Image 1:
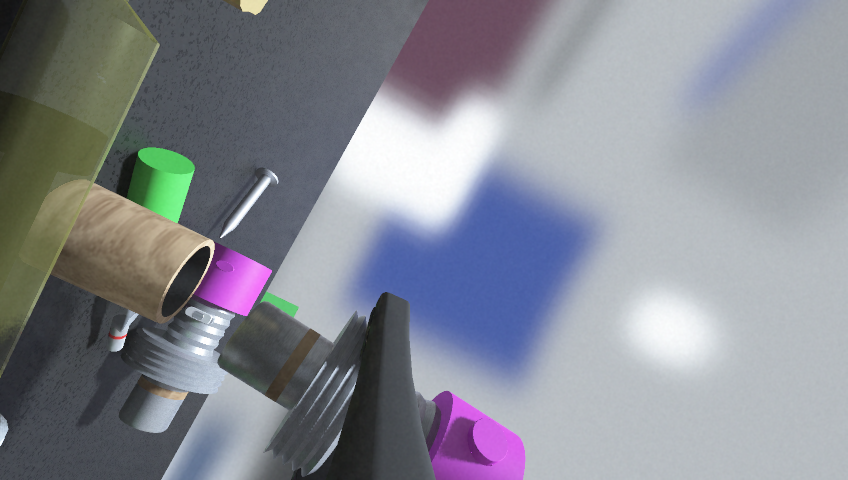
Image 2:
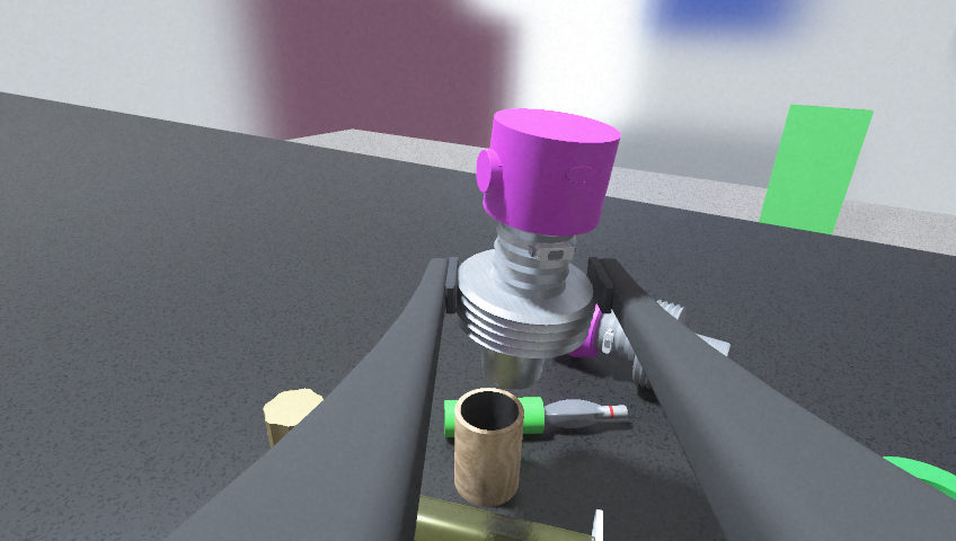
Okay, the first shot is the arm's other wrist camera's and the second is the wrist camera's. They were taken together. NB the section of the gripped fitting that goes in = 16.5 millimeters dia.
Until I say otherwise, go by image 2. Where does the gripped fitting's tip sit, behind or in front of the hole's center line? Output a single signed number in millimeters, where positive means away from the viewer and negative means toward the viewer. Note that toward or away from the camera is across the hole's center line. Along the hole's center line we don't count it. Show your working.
Image 2: tip at x=510, y=369, hole at x=489, y=409
Image 1: tip at x=242, y=331, hole at x=187, y=280
Let g be the gap along the axis, d the offset away from image 2's camera, and s the offset to the right in image 2
s ≈ 5.2 mm
In image 2 it looks 10.9 mm out along the axis: 0.77 g + 0.64 d - 0.01 s = 10.9
In image 1 it looks 14.8 mm out along the axis: 0.96 g + 0.23 d + 0.14 s = 14.8
Solving: g = 14.8 mm, d = -0.7 mm
=> -0.7
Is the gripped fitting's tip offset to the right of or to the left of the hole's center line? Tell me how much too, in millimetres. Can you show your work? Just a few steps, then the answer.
Tip at x=510, y=369, hole at x=489, y=409
Gap along the axis ≈ 14.8 mm
Pushed straight in, it lands at x=507, y=412
Its miss has a component of 18.3 px to the right
Scale that way ≈ 3.53 px/mm
Offset = 18.3 / 3.53 = 5.2 mm
=> right, 5.2 mm
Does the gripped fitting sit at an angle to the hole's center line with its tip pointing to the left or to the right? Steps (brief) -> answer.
Tip at x=510, y=369
50 mm back along its center line: x=543, y=196
If it were straight, that would be at x=522, y=188
The difference has a component of 20.9 px to the right
At about 4.45 px/mm, that's 20.9 / 4.45 = 4.7 mm
Its back end leans asin(4.7 / 50) = 5° that way, so its tip points to the left
=> left
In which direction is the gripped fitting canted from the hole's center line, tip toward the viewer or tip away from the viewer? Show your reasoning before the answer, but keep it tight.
If it were straight, the gripped fitting would be seen about 55° from end-on
It's seen about 50° from end-on
Its back end leans 55 - 50 = 5° toward the viewer, so its tip points away from the viewer
=> away
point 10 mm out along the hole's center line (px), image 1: x=231, y=301
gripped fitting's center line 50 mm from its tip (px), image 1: x=431, y=451
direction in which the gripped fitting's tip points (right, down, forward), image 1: [-0.83, -0.55, -0.07]
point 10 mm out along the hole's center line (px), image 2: x=490, y=380
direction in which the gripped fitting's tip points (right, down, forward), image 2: [-0.12, 0.86, 0.49]
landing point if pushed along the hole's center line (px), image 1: x=177, y=301
